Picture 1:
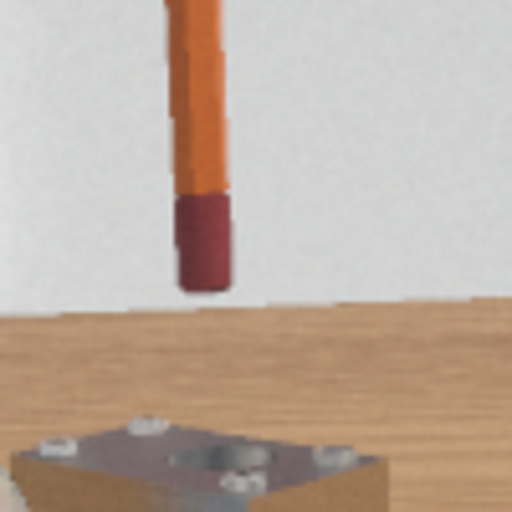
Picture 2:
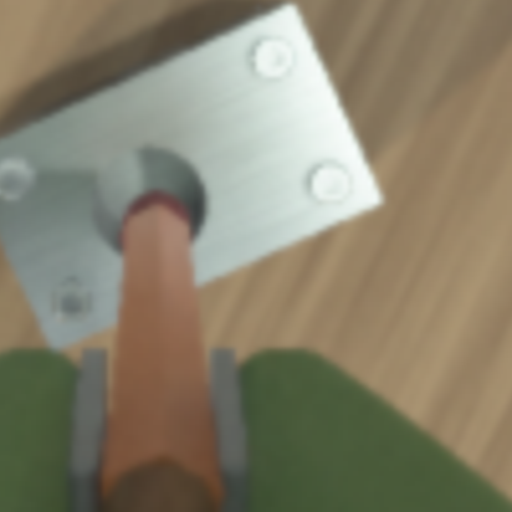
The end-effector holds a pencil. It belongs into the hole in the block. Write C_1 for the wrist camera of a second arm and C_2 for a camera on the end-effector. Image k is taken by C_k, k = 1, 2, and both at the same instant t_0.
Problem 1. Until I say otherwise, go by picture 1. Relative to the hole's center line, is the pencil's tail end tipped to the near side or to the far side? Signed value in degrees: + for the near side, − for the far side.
0
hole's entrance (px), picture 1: [221, 457]
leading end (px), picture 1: [205, 291]
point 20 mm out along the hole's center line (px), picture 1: [216, 325]
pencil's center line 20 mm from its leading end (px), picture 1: [199, 153]
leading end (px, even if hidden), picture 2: [155, 222]
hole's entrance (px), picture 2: [149, 205]
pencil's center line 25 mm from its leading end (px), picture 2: [156, 252]
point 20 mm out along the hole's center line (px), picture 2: [148, 225]
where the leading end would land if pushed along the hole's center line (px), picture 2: [156, 197]
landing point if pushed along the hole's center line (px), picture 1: [212, 457]
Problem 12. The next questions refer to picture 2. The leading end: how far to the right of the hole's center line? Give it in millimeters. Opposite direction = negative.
+0.9
